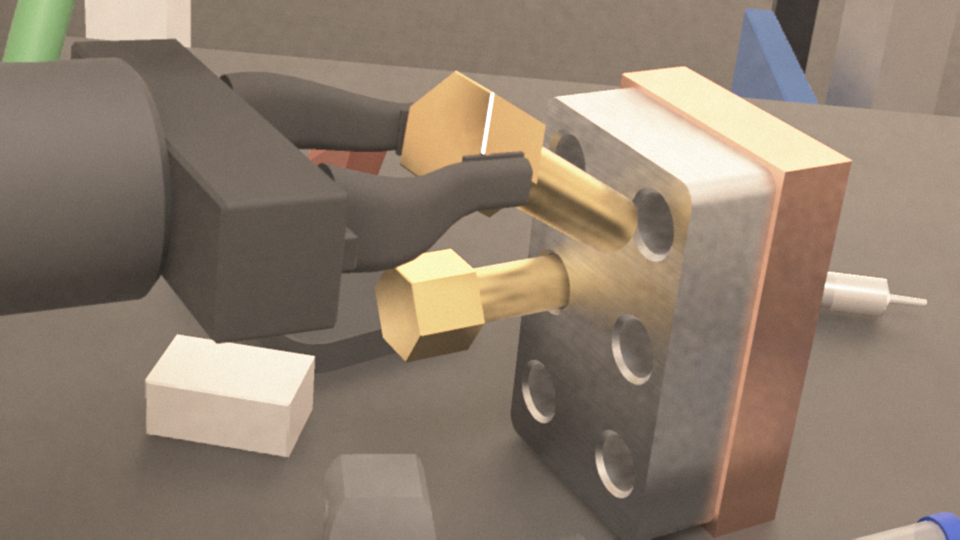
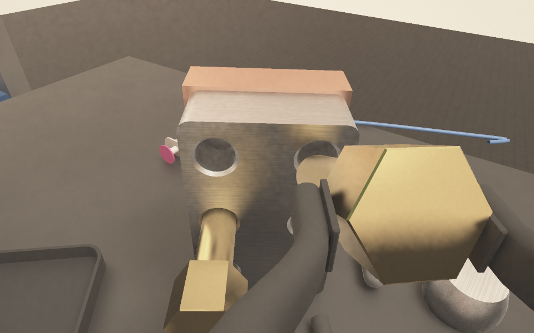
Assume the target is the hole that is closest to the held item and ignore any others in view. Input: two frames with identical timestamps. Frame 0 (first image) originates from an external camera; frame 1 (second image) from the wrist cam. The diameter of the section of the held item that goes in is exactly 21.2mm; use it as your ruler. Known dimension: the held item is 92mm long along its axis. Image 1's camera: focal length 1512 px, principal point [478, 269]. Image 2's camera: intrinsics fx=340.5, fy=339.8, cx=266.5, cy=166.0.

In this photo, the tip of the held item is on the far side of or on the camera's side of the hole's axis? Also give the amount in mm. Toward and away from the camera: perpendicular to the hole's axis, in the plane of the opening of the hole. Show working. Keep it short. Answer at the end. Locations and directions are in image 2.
Image 2: tip at [315, 175], hole at [317, 160]
Image 1: tip at [615, 226], hole at [651, 224]
Let g be the gap along the axis, d the offset away from image 2's camera, and s the offset to the right in image 2
s ≈ -2.7 mm
In image 2 it looks 7.3 mm out along the axis: 0.61 g + 0.8 d + 0.01 s = 7.3
In image 1 it looks -1.6 mm across the axis (down is positive): 0.97 d + 0.24 s = -1.6
Solving: g = 13.3 mm, d = -1.0 mm
Answer: camera's side, 1.0 mm
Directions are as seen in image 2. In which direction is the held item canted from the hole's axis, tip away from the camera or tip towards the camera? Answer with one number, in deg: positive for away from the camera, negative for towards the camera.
+30
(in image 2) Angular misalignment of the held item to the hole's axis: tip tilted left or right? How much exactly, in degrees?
left, 15 deg
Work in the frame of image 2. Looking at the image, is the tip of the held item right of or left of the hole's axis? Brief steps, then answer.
Tip at [315, 175], hole at [317, 160]
Gap along the axis ≈ 13.5 mm
Pushed straight in, it lands at [312, 159]
Its miss has a component of 5.0 px left
Scale that way ≈ 1.86 px/mm
Offset = 5.0 / 1.86 = 2.7 mm
Answer: left
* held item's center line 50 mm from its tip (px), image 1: [528, 176]
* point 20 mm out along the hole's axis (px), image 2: [322, 184]
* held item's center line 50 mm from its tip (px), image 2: [354, 190]
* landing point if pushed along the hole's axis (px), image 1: [646, 220]
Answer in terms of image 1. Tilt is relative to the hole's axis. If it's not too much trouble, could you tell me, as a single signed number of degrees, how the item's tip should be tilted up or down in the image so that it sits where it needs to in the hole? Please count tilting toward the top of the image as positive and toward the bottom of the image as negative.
+24°
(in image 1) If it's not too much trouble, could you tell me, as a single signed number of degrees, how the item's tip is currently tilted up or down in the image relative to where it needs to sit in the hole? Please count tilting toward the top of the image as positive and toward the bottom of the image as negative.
-24°
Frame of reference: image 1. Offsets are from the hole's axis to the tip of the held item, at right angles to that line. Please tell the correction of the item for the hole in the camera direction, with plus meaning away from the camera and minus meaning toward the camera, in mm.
-2.4 mm
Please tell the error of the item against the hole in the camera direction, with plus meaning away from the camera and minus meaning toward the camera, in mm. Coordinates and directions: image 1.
+2.4 mm
